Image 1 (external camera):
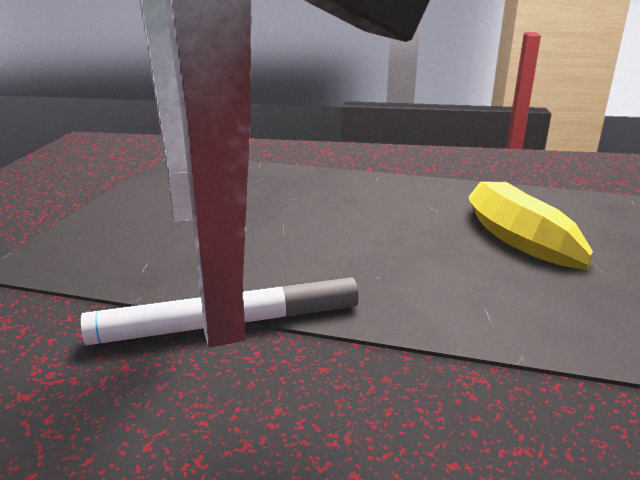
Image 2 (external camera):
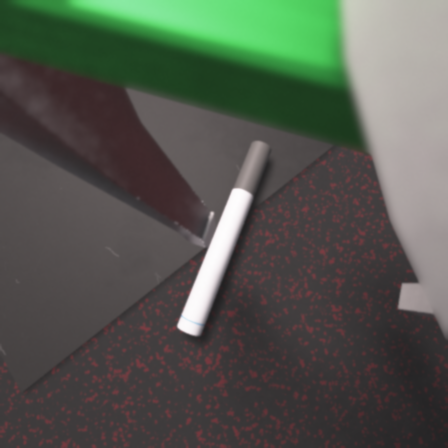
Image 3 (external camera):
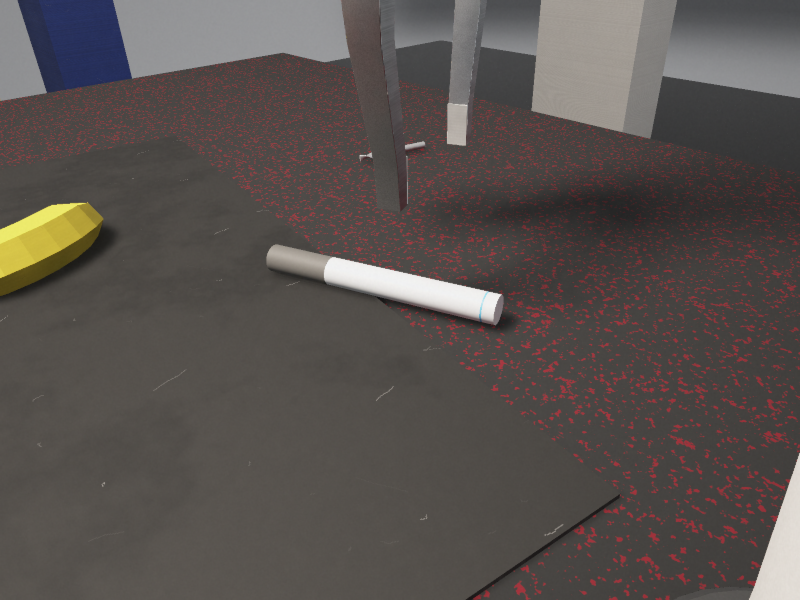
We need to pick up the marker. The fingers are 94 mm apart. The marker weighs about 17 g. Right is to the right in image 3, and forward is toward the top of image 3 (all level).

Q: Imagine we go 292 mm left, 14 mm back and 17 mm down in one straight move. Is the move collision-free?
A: Yes
